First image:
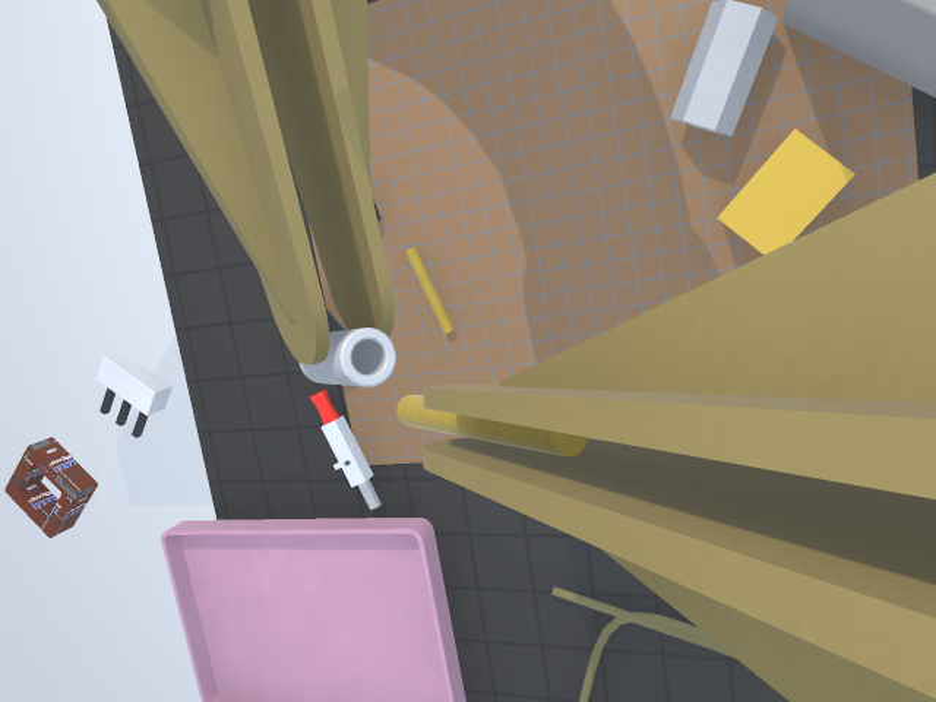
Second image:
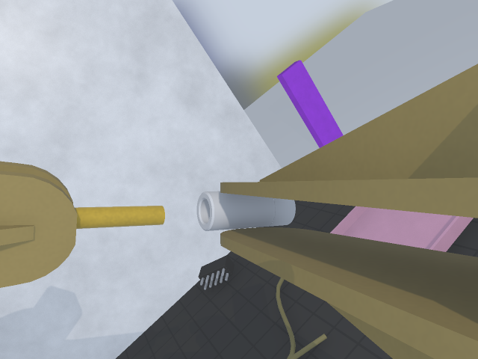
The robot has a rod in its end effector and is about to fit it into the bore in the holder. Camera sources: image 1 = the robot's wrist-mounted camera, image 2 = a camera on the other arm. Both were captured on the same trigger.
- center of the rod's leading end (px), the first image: (411, 410)
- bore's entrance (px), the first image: (369, 357)
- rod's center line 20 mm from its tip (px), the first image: (473, 419)
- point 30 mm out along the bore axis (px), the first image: (457, 355)
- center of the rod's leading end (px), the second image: (161, 215)
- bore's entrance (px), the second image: (204, 211)
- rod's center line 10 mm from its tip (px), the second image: (120, 216)
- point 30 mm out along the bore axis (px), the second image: (66, 217)
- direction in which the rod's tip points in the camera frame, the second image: [0.86, 0.01, 0.51]
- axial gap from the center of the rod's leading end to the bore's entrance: 7.4 mm
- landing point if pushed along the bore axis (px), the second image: (189, 213)
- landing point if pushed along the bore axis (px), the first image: (392, 407)

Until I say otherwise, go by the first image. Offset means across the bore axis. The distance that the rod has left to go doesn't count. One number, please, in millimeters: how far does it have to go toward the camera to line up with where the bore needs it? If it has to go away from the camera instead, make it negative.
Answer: +4.5 mm

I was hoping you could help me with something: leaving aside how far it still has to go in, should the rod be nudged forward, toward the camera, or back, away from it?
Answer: forward

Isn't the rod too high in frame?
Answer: No

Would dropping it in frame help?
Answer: No

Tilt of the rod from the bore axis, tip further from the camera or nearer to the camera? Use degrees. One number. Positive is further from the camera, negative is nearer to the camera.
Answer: +1

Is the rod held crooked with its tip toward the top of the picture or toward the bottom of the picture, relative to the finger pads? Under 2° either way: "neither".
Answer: neither
